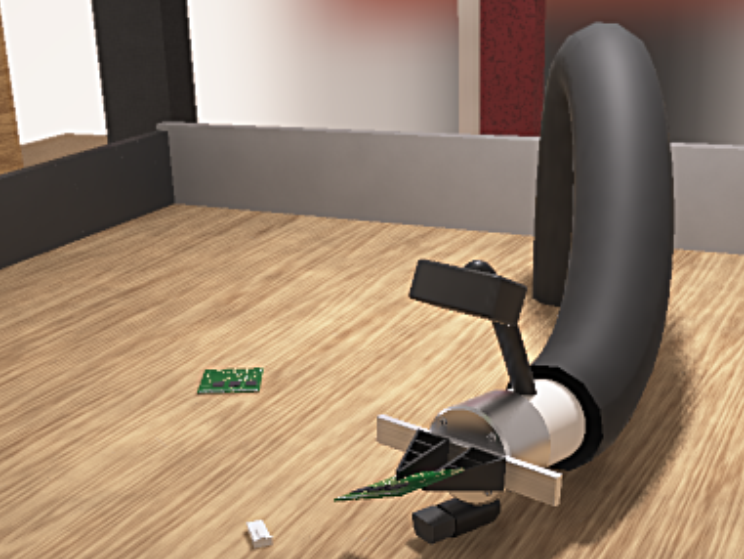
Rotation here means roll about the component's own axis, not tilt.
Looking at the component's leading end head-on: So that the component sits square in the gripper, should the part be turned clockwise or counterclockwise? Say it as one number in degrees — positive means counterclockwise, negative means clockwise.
-23
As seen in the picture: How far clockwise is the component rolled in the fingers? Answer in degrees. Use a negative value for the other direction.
-23
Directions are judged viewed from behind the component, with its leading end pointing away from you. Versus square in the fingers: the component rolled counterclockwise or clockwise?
Clockwise
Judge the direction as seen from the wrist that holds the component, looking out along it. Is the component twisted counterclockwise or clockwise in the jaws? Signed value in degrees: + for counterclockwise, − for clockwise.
-23
